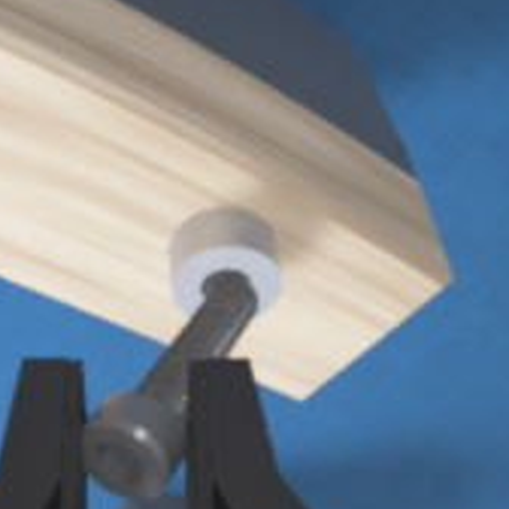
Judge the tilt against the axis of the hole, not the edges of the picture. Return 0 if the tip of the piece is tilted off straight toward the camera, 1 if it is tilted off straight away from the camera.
1
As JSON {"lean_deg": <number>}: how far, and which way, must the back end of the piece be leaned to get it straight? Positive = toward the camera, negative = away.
{"lean_deg": -20}
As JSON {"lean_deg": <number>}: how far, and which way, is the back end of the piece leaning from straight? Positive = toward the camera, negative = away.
{"lean_deg": 20}
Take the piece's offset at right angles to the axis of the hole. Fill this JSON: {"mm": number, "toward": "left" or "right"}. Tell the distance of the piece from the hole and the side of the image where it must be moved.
{"mm": 1.4, "toward": "left"}
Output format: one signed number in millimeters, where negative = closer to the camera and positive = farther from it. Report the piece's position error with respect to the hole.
-7.4
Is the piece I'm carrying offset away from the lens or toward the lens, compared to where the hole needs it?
It's offset toward the lens.
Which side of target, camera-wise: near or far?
Near.
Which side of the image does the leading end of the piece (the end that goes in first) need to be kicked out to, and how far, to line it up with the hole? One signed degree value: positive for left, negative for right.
22°
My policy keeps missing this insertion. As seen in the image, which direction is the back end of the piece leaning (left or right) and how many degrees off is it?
Left, 22 degrees
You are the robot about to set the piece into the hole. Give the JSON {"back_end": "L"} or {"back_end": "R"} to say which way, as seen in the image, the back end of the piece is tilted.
{"back_end": "L"}
